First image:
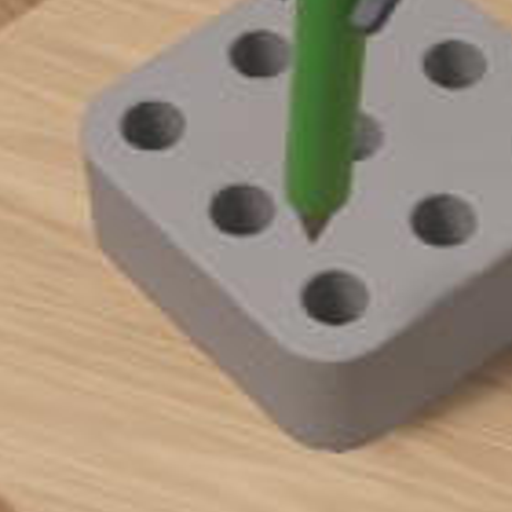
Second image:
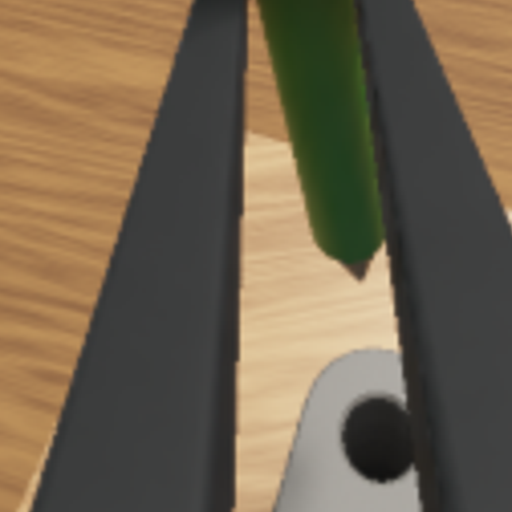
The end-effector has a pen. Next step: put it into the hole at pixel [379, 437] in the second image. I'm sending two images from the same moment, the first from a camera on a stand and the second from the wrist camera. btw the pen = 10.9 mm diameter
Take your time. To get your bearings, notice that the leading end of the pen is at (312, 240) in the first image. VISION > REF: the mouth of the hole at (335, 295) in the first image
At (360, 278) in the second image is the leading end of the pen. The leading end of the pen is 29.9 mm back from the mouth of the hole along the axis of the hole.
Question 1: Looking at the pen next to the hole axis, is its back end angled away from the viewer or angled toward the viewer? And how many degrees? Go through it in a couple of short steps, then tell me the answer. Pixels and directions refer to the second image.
Lower end at (360, 278)
50 mm back along its center line: (320, 75)
If it were straight, that would be at (360, 78)
The difference has a component of 1.3 px away from the viewer
At about 7.37 px/mm, that's 1.3 / 7.37 = 0.2 mm
Its back end leans asin(0.2 / 50) = 0° that way
Answer: 0°

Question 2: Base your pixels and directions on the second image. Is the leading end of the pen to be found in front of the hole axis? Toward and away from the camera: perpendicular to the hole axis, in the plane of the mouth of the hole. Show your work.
The second image: lower end at (360, 278), hole at (379, 437)
The first image: lower end at (312, 240), hole at (335, 295)
Let g be the gap along the axis, d the offset away from the second image's camera, and s the offset to the right in the second image
s ≈ -3.1 mm
In the second image it looks 19.2 mm out along the axis: 0.33 g + 0.94 d + 0.02 s = 19.2
In the first image it looks 9.0 mm out along the axis: 0.57 g - 0.65 d + 0.49 s = 9.0
Solving: g = 29.9 mm, d = 10.0 mm
Answer: no

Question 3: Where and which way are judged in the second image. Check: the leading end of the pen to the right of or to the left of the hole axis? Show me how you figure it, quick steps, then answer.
Lower end at (360, 278), hole at (379, 437)
Gap along the axis ≈ 29.9 mm
Pushed straight in, it lands at (360, 366)
Its miss has a component of 20.1 px to the left
Scale that way ≈ 6.4 px/mm
Offset = 20.1 / 6.4 = 3.1 mm
Answer: left

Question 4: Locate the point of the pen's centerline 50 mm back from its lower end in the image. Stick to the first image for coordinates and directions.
(328, 59)

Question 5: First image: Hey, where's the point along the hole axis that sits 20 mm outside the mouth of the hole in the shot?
(333, 227)

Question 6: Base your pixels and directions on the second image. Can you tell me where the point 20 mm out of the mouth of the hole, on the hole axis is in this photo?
(381, 383)

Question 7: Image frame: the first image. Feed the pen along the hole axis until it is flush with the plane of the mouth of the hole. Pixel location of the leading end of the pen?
(317, 343)

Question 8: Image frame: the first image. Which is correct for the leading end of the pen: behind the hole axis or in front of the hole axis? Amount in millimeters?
in front, 9.9 mm

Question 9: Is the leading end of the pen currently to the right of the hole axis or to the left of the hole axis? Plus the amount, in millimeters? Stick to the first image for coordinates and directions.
left, 3.6 mm
